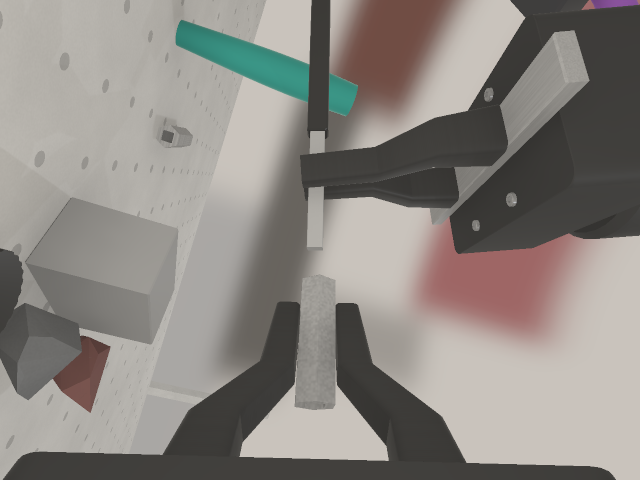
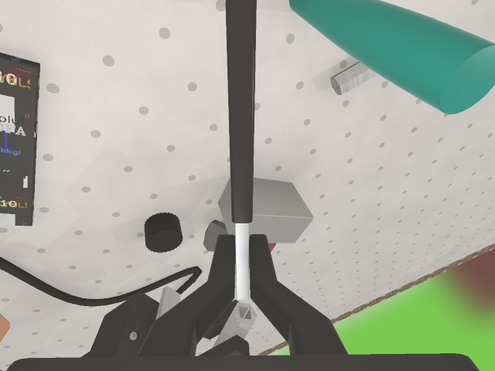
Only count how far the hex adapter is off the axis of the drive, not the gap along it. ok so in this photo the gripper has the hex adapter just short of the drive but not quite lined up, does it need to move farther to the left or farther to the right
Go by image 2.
farther to the left
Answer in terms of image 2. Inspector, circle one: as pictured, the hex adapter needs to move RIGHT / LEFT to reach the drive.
Left
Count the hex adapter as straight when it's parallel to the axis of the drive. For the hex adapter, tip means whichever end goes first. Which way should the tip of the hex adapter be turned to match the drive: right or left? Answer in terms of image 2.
Left
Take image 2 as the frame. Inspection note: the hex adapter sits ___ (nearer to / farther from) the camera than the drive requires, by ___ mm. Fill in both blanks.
Nearer to, 2 mm
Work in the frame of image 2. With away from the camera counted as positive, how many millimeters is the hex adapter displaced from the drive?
-2 mm
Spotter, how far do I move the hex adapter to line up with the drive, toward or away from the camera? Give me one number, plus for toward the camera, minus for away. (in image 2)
-2 mm
